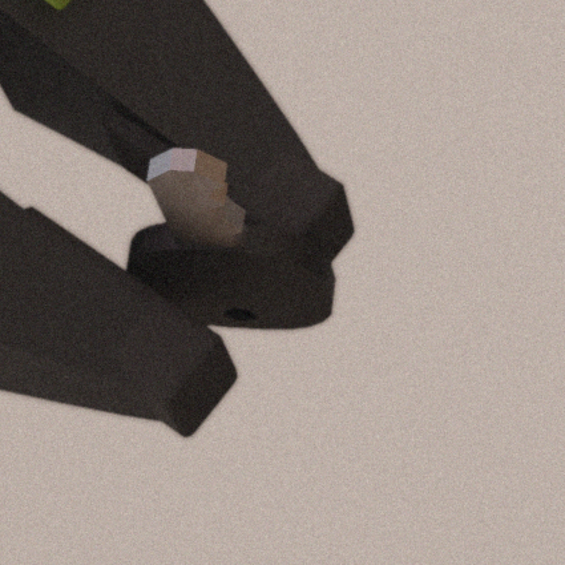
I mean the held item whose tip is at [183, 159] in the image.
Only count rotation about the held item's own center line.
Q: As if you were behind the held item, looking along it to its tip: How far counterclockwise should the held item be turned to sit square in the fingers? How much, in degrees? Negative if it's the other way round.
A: 31
